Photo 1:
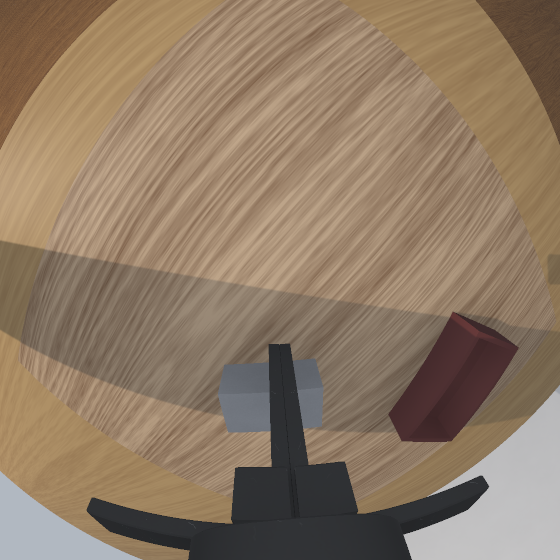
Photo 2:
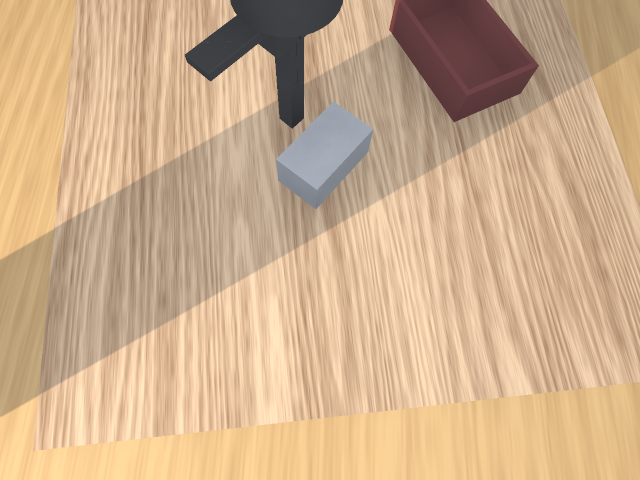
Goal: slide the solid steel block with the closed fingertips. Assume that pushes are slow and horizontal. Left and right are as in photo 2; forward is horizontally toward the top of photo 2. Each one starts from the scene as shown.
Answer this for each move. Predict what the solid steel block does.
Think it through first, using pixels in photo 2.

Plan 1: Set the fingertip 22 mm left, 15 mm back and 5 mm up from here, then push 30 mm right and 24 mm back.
Center of mass: (324, 155)
Path: (257, 134) to (301, 166)
Looking along the push, its line passes 19 mm right of the center of mass.
Pushing on the right turns it counterclockwise.
Answer: It slides, and turns counterclockwise by about 25° (seen from above).

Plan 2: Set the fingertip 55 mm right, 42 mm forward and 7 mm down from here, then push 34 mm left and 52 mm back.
Center of mass: (324, 155)
Path: (367, 79) to (321, 138)
Looking along the push, its line passes 11 mm right of the center of mass.
Pushing on the right turns it counterclockwise.
Answer: It slides, and turns counterclockwise by about 10° (seen from above).

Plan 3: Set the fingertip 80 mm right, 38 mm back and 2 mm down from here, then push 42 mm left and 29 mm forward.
Center of mass: (324, 155)
Path: (409, 171) to (346, 133)
Looking along the push, its line passes 24 mm right of the center of mass.
Pushing on the right turns it counterclockwise.
Answer: It slides, and turns counterclockwise by about 30° (seen from above).

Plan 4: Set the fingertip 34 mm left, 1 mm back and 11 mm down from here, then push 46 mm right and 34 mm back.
Center of mass: (324, 155)
Path: (243, 128) to (308, 171)
Looking along the push, its line passes 12 mm right of the center of mass.
Pushing on the right turns it counterclockwise.
Answer: It slides, and turns counterclockwise by about 20° (seen from above).

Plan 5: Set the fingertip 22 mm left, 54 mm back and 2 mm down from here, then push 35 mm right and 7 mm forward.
Center of mass: (324, 155)
Path: (257, 190) to (311, 181)
Looking along the push, its line passes 18 mm right of the center of mass.
Pushing on the right turns it counterclockwise.
Answer: It slides, and turns counterclockwise by about 10° (seen from above).

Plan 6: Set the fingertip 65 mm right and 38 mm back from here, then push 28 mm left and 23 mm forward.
Center of mass: (324, 155)
Path: (387, 169) to (345, 139)
Looking along the push, its line passes 19 mm right of the center of mass.
Pushing on the right turns it counterclockwise.
Answer: It slides, and turns counterclockwise by about 25° (seen from above).
